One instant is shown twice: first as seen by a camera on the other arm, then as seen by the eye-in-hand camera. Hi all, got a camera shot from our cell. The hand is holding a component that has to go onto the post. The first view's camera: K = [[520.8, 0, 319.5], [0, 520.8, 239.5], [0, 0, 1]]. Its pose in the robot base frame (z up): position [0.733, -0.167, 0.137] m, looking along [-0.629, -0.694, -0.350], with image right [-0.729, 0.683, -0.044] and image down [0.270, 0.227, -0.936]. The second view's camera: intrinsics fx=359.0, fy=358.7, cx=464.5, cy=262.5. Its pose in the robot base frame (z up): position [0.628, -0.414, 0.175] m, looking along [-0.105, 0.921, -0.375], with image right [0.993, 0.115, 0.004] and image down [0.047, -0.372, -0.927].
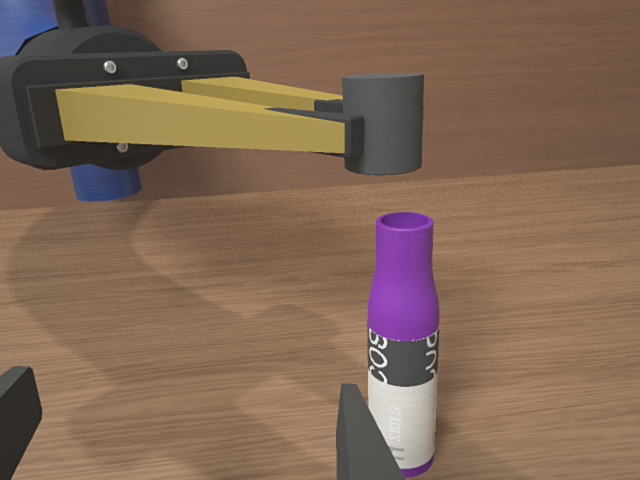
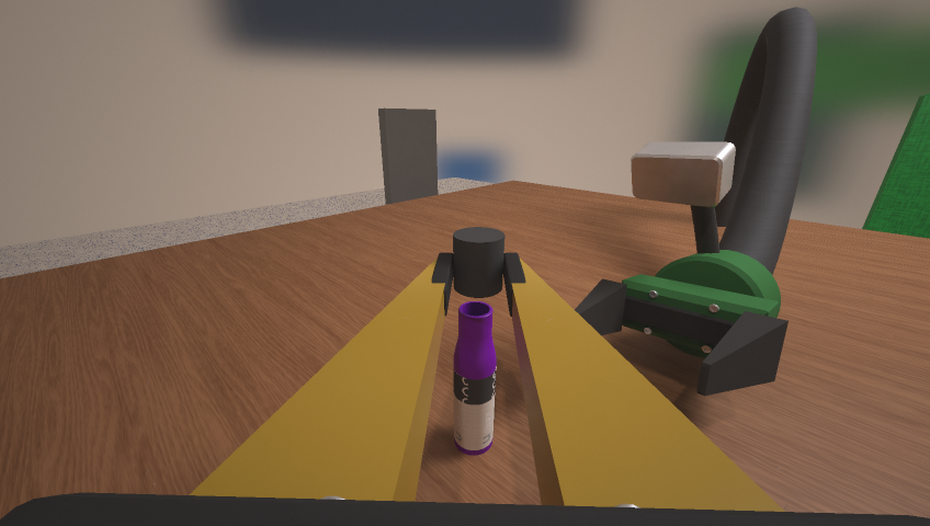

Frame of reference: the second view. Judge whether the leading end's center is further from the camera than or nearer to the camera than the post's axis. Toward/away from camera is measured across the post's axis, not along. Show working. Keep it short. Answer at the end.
The second view: leading end at (477, 287), post at (475, 308)
The first view: leading end at (382, 166), post at (404, 220)
Let g be the gap along the axis, d the offset away from the second view's camera, and s the offset to the right in the second view
s ≈ 0.9 mm
In the second view it looks 10.0 mm out along the axis: 0.87 g + 0.49 d = 10.0
In the first view it looks -6.4 mm across the axis (right is positive): 0.83 d - 0.55 s = -6.4
Solving: g = 15.5 mm, d = -7.1 mm
Answer: Nearer
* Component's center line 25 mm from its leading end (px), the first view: (382, 77)
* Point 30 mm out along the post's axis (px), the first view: (405, 117)
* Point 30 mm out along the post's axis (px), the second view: (476, 252)
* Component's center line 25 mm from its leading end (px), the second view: (478, 235)
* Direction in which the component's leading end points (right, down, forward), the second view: [0.00, 0.93, 0.37]
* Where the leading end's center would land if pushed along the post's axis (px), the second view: (477, 316)
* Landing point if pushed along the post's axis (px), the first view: (382, 216)

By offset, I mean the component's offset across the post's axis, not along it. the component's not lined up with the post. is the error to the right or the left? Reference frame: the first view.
to the left

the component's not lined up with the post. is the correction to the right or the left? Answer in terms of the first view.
to the right
